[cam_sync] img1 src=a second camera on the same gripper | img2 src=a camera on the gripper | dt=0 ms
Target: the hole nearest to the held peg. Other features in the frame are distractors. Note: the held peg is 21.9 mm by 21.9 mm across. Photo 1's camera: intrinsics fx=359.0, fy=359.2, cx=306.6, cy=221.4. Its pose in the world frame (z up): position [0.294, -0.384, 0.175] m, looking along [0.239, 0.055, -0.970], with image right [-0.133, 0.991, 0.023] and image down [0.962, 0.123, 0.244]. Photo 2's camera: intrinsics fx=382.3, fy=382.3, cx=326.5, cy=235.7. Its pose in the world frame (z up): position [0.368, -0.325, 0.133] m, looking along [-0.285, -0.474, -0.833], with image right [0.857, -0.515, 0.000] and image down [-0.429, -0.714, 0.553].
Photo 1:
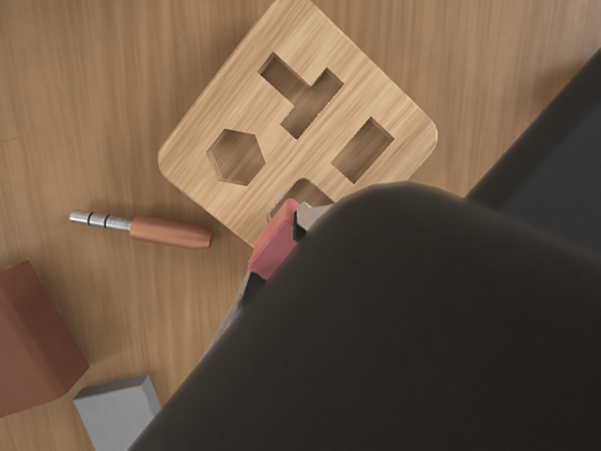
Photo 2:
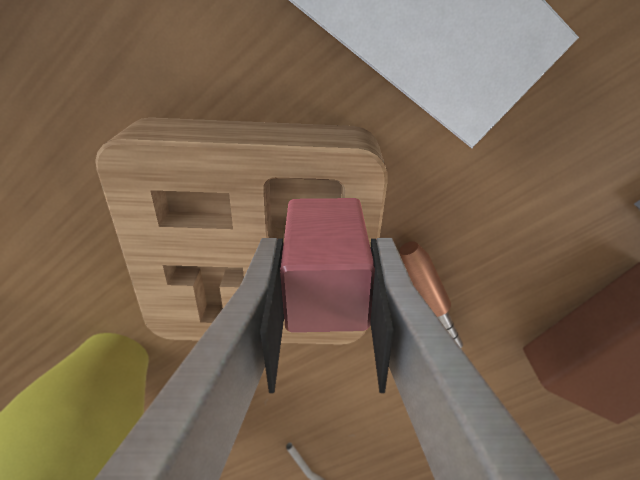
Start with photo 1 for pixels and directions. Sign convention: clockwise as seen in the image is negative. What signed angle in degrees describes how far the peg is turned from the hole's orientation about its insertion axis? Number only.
2.4

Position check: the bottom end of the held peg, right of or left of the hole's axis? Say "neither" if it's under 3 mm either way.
left

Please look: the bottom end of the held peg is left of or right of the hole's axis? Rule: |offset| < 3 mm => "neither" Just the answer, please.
left

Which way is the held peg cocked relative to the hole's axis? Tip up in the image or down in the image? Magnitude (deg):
up, 1.5°

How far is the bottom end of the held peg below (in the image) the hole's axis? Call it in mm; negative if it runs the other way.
5.1

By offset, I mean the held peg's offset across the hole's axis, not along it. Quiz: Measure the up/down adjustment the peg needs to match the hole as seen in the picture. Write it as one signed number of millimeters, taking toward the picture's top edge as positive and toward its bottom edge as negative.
+5.1 mm
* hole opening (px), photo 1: (304, 215)
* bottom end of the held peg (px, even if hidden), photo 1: (294, 232)
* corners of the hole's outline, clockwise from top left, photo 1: (301, 175), (345, 212), (307, 254), (264, 218)
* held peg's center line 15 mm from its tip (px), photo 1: (293, 243)
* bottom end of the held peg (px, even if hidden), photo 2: (324, 227)
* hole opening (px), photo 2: (304, 214)
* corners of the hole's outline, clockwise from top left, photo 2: (264, 178), (344, 181), (339, 246), (268, 243)
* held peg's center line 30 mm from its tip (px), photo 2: (327, 291)
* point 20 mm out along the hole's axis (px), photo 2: (300, 249)
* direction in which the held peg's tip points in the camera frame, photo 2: [-0.03, -0.55, 0.84]
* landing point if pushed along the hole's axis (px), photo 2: (324, 215)
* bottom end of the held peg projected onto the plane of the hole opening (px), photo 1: (294, 227)
